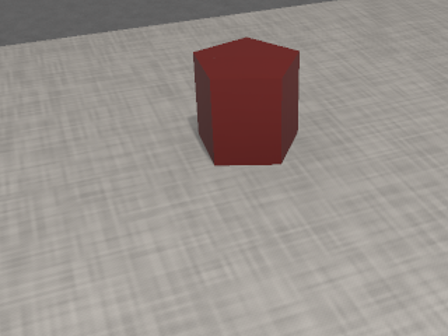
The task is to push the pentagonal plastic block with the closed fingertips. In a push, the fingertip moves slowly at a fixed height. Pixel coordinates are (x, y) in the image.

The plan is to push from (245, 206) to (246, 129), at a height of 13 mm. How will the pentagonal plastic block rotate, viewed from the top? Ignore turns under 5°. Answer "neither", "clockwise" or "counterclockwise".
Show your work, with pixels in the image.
In the image, it goes mostly up.
The center of mass is at (247, 101). Projected to the push's height, it's at (247, 114).
The push's line passes through the center of mass.
Pushing up, through the center of mass, slides it with almost no turn.
Answer: neither
